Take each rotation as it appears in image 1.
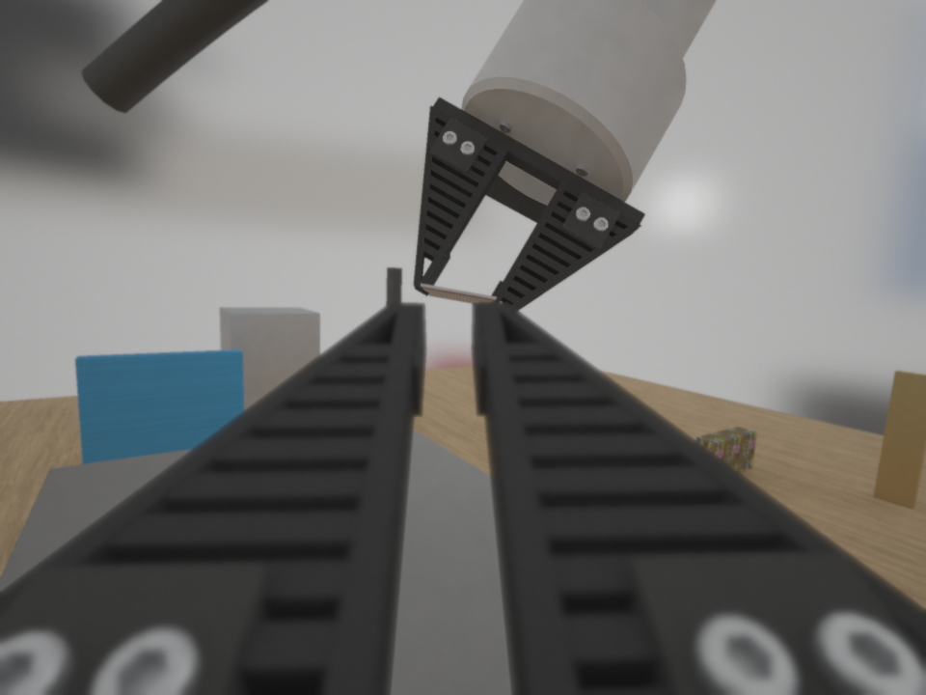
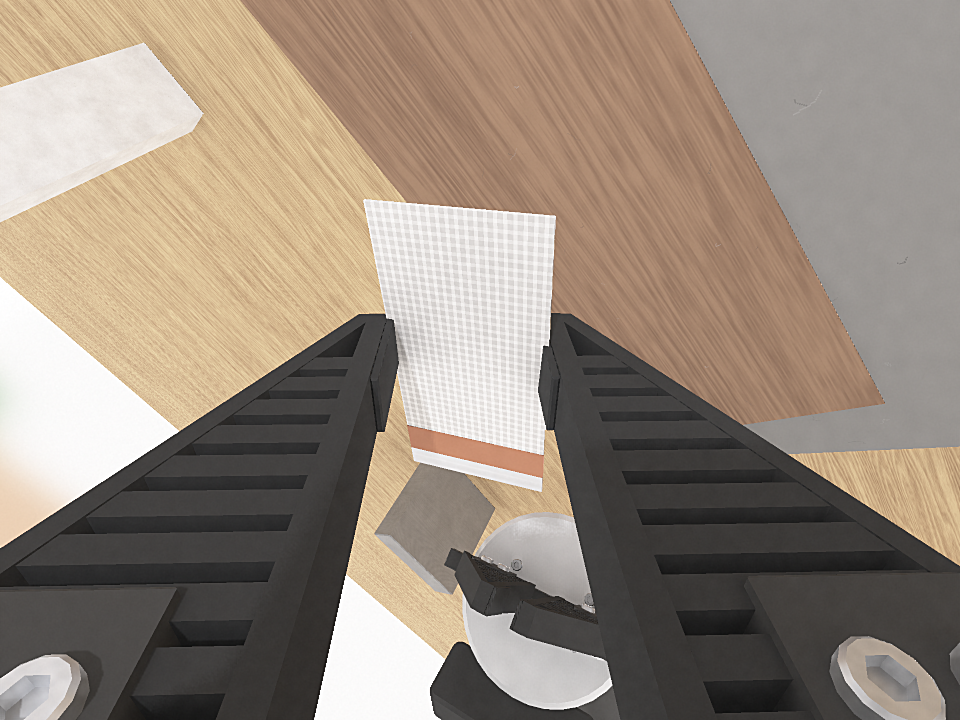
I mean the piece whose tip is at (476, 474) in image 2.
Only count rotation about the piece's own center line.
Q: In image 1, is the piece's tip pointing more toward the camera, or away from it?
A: Toward

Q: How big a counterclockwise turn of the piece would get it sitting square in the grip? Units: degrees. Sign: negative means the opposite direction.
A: -20

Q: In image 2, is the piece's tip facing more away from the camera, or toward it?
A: Away

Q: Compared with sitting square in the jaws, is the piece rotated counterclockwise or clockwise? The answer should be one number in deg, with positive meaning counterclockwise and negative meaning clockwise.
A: 20
